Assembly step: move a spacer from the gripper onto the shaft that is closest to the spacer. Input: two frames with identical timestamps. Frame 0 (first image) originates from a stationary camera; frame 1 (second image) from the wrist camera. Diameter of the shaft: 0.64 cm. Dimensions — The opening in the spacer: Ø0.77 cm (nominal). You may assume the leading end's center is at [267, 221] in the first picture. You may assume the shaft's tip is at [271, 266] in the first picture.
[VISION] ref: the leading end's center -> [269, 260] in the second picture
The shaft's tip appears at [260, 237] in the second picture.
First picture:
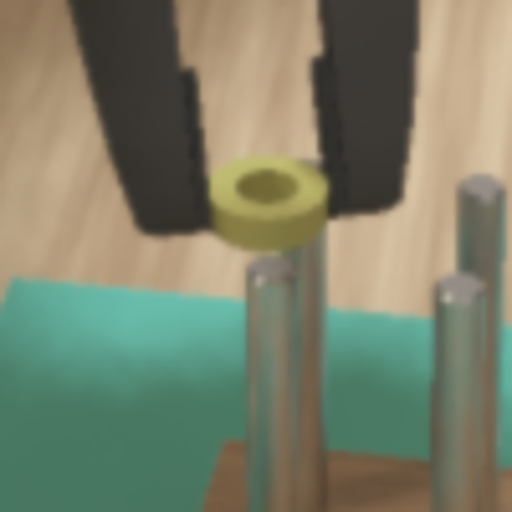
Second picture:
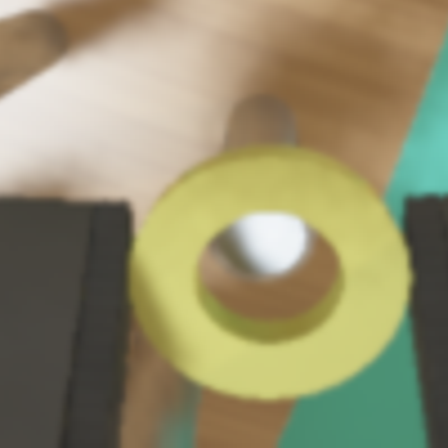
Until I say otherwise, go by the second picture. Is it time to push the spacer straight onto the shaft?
Yes. It's lined up and straight, so guide it straight on.
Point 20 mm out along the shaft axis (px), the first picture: [270, 121]
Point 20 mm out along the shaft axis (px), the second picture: [260, 323]
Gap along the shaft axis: 6.3 mm
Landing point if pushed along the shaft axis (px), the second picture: [268, 237]
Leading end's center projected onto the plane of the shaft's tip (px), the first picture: [267, 266]
